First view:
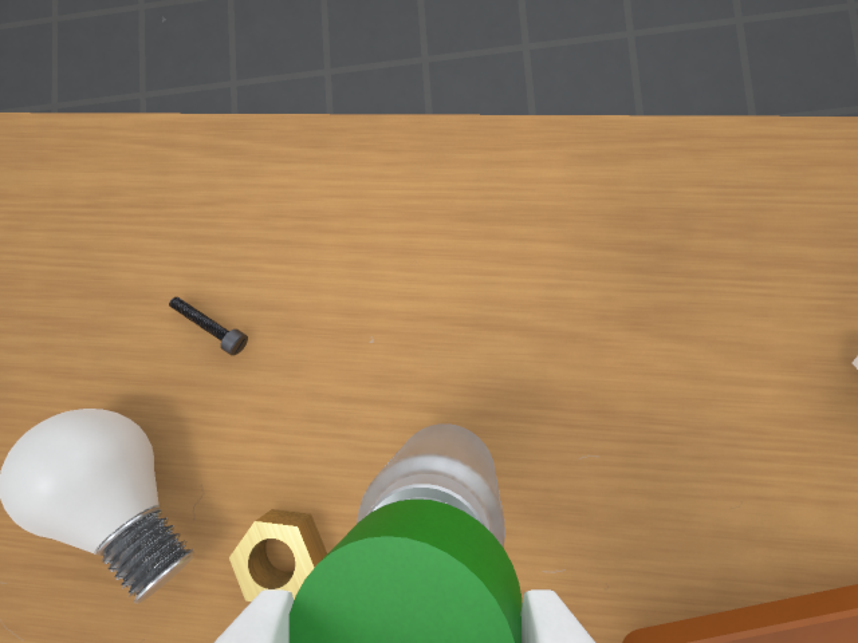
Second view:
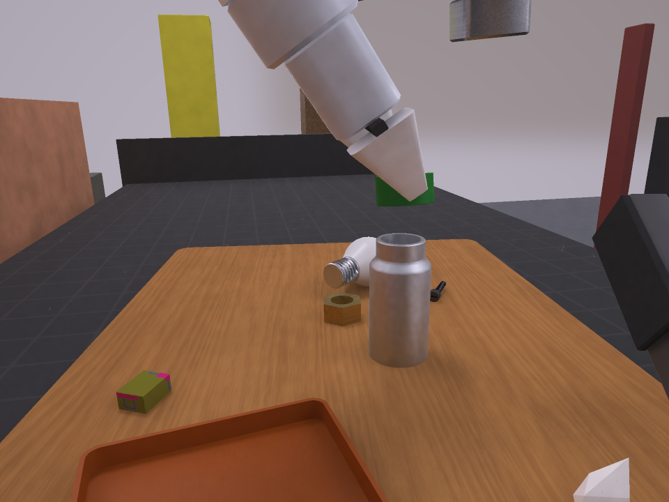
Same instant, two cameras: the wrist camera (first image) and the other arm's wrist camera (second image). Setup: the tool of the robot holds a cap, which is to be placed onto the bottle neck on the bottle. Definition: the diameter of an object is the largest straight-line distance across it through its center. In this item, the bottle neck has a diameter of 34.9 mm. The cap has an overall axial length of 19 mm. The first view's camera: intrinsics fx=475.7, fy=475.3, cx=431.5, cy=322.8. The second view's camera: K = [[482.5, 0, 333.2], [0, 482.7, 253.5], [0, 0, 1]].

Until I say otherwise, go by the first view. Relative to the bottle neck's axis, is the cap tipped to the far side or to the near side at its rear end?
far side
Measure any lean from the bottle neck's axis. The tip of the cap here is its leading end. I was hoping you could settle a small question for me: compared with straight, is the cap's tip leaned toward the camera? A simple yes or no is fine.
Yes
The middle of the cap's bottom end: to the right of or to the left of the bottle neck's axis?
right
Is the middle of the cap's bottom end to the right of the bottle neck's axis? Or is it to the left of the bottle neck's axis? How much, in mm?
right, 2.5 mm
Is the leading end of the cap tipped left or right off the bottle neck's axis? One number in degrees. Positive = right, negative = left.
6
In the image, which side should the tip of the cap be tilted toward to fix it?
Left
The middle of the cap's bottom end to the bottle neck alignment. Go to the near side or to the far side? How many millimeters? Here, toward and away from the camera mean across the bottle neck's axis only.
far side, 2.4 mm
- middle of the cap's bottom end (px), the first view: (423, 597)
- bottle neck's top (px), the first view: (422, 554)
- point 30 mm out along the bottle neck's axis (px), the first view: (405, 616)
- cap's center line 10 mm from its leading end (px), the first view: (411, 626)
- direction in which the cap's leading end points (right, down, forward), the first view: [0.21, 0.04, 0.98]
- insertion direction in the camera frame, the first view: [0.09, 0.09, 0.99]
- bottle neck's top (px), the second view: (400, 238)
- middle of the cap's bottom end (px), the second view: (405, 203)
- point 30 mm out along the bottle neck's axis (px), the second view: (401, 196)
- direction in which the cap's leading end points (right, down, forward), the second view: [0.07, 0.98, 0.17]
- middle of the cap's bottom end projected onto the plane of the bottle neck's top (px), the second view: (404, 239)
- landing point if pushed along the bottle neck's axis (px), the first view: (434, 548)
